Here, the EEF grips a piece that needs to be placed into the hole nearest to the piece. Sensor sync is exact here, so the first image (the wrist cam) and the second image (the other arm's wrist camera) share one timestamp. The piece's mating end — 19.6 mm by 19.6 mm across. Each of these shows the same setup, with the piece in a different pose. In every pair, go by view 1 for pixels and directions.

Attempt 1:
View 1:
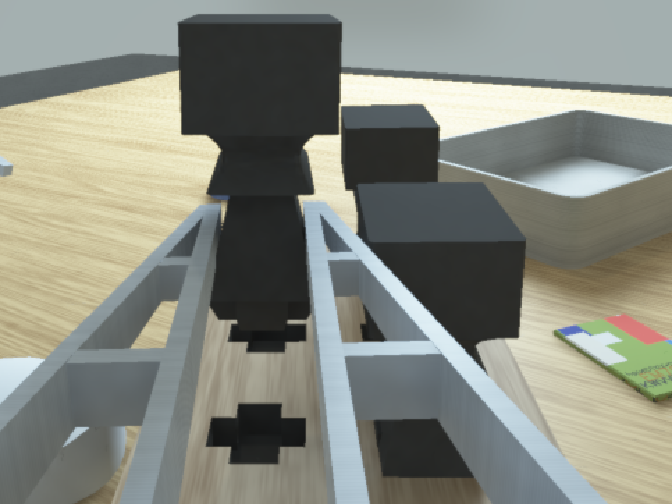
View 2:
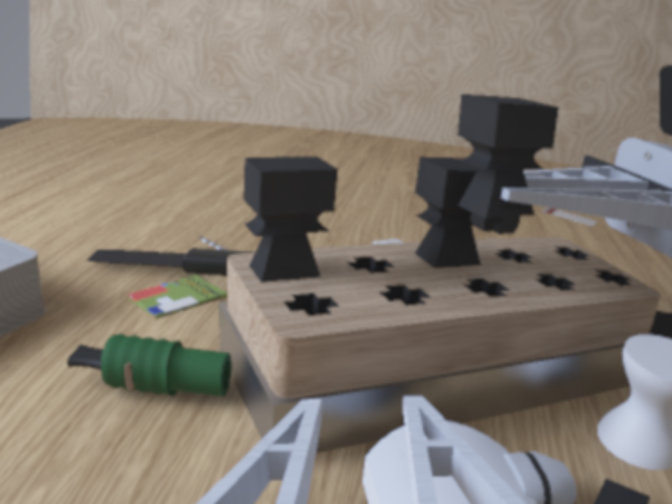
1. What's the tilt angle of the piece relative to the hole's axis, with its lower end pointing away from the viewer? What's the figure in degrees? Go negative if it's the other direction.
-2
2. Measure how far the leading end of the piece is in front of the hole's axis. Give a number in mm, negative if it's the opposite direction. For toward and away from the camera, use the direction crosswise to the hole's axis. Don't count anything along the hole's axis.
0
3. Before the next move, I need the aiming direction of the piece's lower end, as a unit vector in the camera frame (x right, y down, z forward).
[0.00, 0.97, 0.25]

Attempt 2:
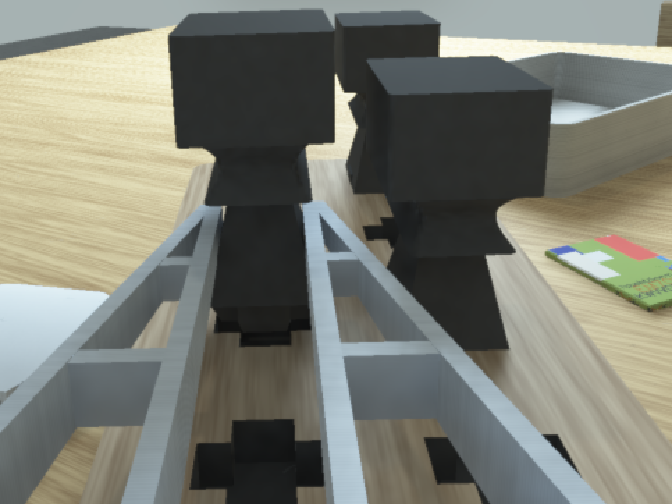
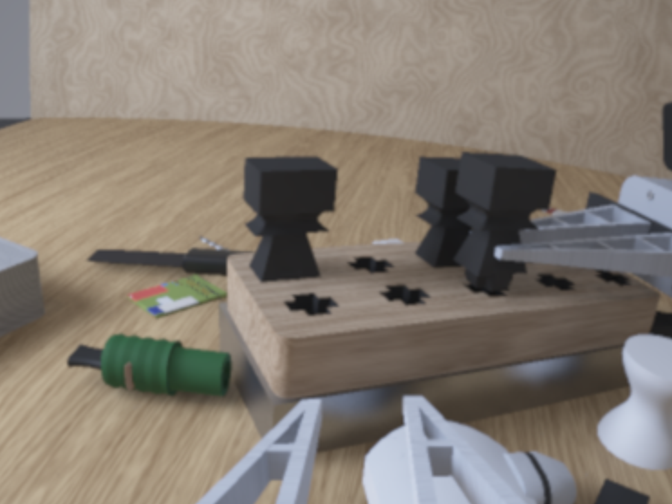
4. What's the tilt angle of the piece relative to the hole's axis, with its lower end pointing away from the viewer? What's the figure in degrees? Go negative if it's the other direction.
0
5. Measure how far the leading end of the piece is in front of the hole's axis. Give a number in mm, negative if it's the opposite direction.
0
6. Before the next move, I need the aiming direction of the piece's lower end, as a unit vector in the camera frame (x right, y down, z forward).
[0.03, 0.95, 0.31]

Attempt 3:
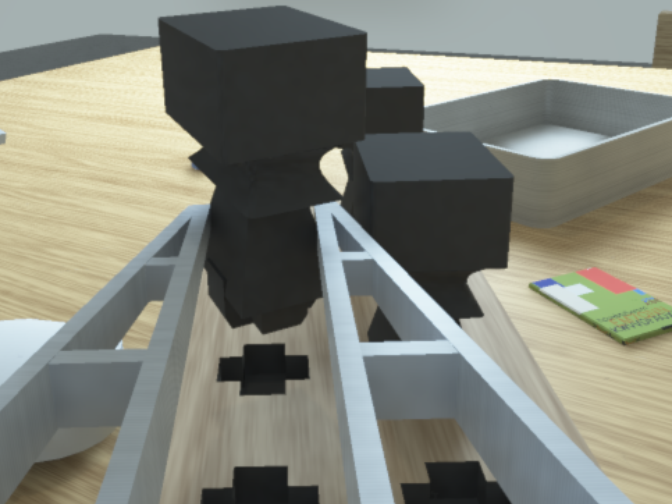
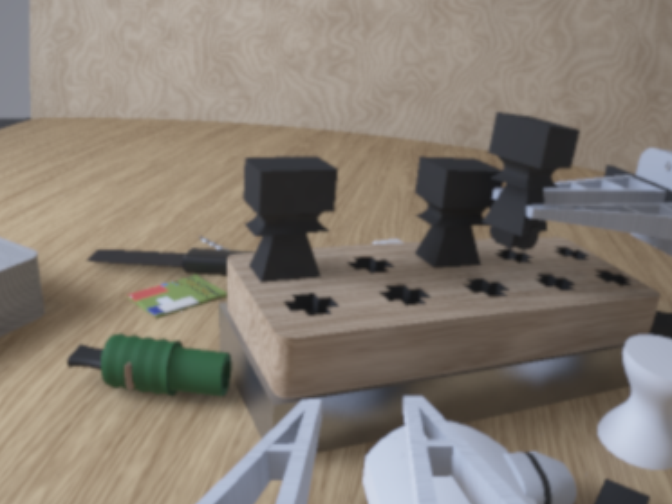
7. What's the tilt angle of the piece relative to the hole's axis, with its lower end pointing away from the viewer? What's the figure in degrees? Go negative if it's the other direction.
4
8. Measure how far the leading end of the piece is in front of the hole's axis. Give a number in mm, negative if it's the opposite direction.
10
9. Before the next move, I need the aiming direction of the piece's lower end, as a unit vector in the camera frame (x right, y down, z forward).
[0.02, 0.93, 0.37]

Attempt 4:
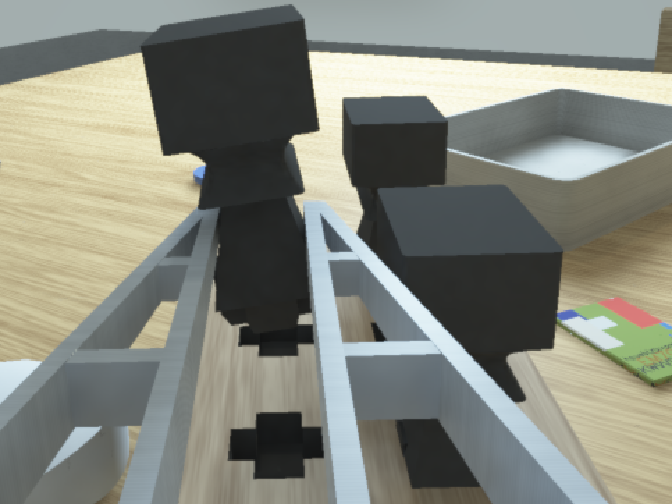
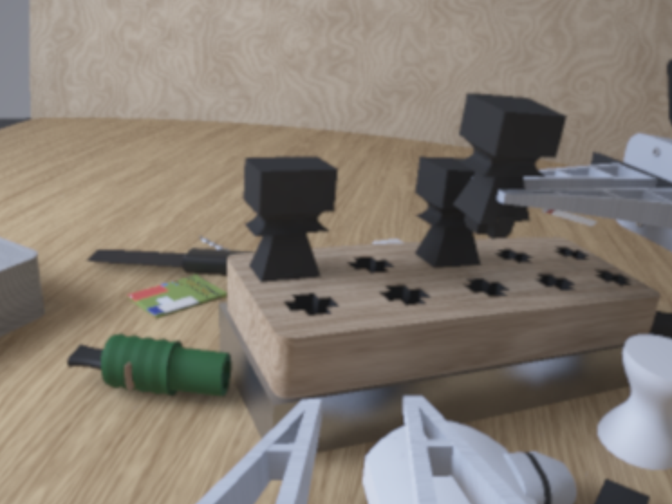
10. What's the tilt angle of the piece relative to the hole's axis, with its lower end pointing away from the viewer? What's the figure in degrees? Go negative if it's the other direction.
-1
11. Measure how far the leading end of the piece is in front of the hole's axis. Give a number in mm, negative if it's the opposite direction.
-5
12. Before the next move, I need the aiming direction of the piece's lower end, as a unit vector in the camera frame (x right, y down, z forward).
[0.16, 0.94, 0.29]

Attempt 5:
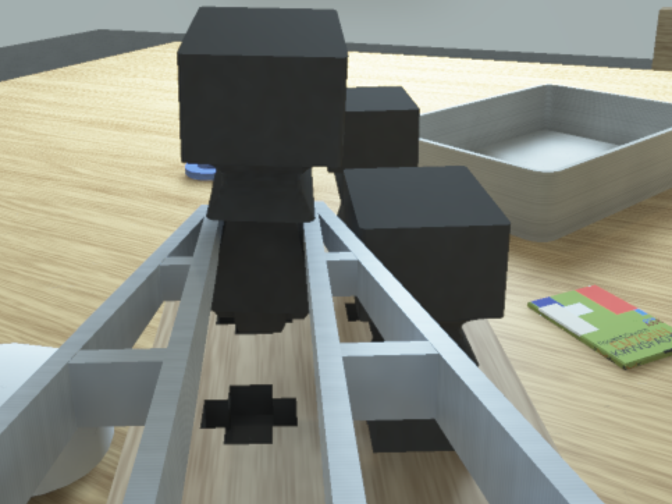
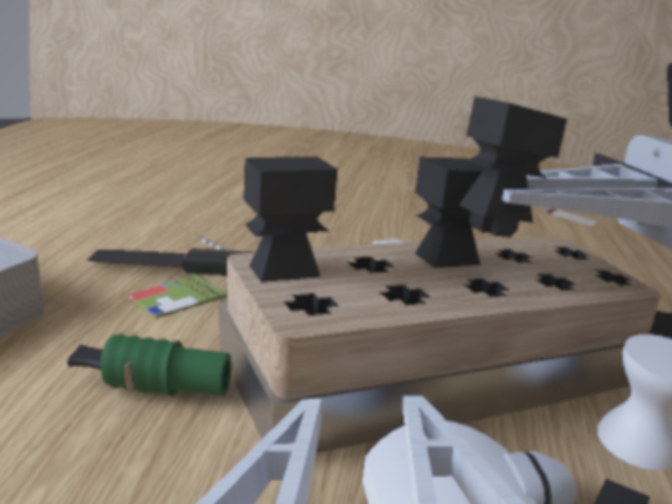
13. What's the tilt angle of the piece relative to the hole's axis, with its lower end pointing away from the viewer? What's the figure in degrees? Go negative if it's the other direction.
7
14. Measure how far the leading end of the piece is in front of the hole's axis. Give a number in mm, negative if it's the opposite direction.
0
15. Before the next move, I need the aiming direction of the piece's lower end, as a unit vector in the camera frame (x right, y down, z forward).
[-0.02, 0.91, 0.42]

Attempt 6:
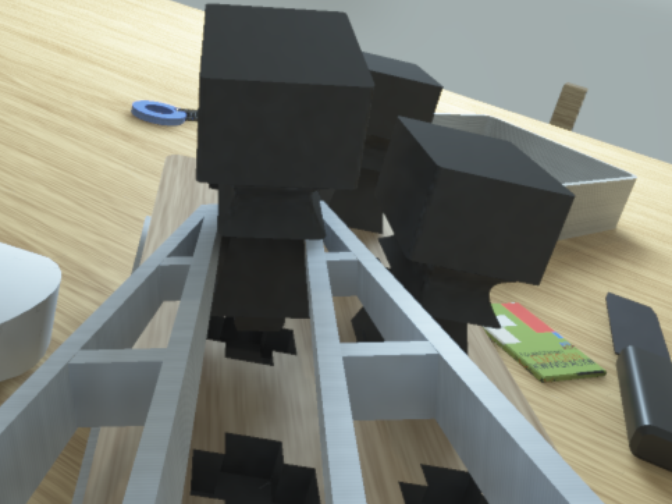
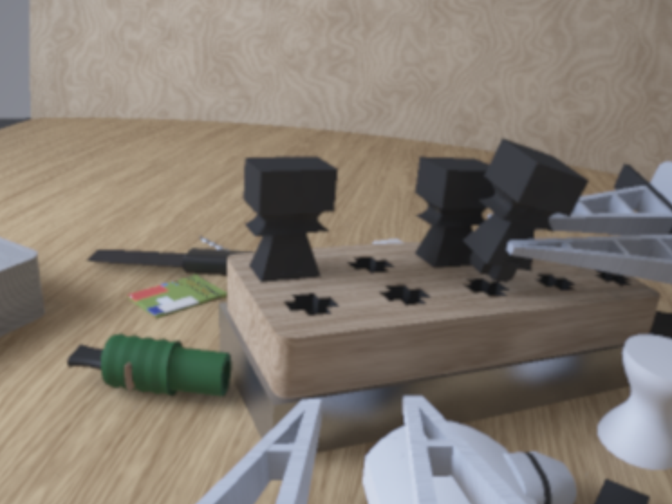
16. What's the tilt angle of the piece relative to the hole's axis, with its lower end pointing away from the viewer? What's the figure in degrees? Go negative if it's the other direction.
14
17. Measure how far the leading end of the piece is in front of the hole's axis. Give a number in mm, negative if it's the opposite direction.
0
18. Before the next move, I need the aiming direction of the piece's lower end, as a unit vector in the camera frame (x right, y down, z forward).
[-0.08, 0.85, 0.52]
